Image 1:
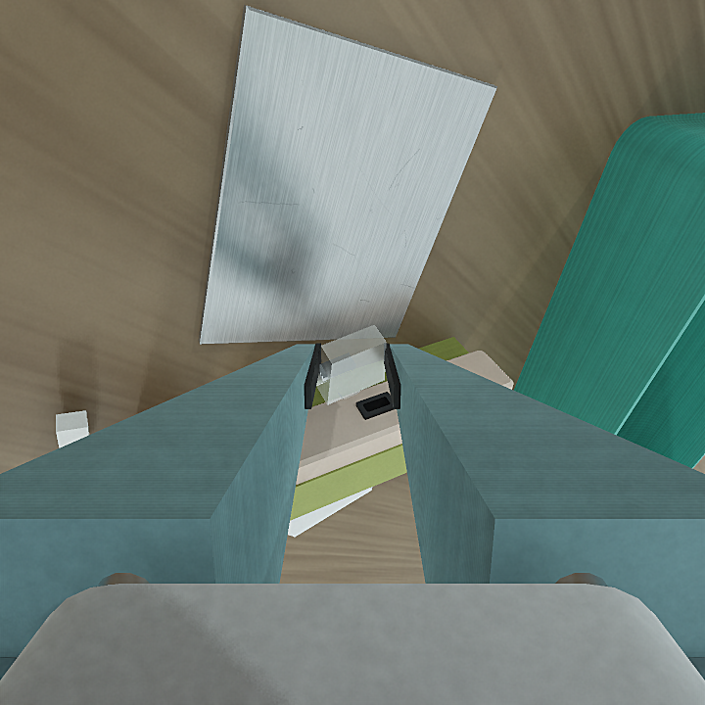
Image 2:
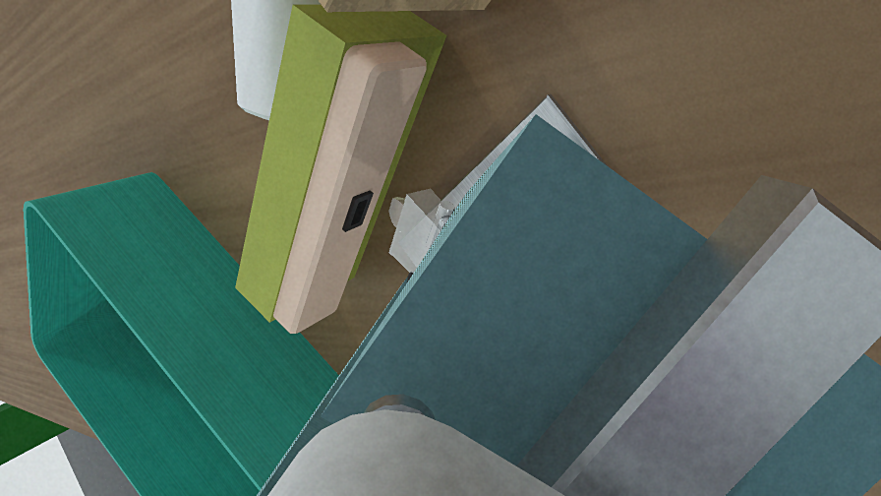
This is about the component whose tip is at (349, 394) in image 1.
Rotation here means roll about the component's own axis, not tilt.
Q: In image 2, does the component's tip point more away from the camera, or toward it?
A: away
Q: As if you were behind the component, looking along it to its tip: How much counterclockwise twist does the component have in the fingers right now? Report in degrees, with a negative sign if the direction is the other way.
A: 28.1
